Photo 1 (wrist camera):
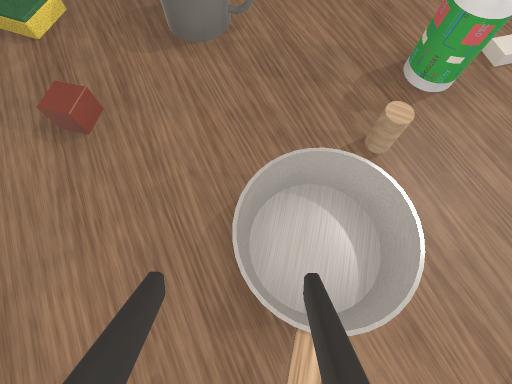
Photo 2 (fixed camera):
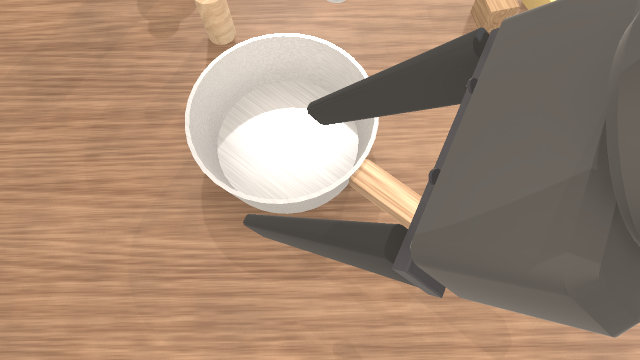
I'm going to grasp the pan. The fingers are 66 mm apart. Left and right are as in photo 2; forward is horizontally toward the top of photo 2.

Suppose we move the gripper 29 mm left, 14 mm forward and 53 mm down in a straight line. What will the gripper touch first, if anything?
Nothing
